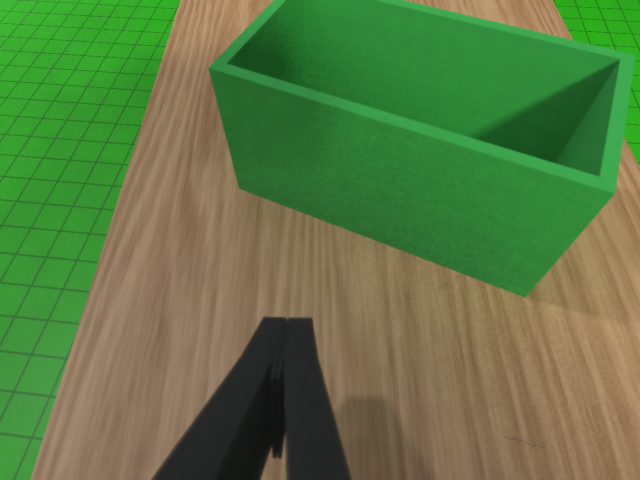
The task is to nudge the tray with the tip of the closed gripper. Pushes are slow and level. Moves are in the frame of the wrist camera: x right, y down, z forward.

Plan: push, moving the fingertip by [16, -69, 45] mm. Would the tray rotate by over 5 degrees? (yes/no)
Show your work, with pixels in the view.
The push goes from [288, 352] to [344, 118].
In the view, it goes mostly up.
The center of mass is at [406, 141]. Projected to the push's height, it's at [410, 118].
The push's line passes left of the center of mass.
Pushing up, left of the center of mass, turns it clockwise.
Answer: yes

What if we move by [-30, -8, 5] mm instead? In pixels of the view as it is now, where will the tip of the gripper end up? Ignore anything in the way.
[172, 315]

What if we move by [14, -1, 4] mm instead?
[343, 342]

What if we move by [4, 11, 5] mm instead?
[306, 389]

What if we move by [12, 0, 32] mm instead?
[331, 326]

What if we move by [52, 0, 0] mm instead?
[501, 352]

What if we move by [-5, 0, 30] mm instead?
[278, 327]
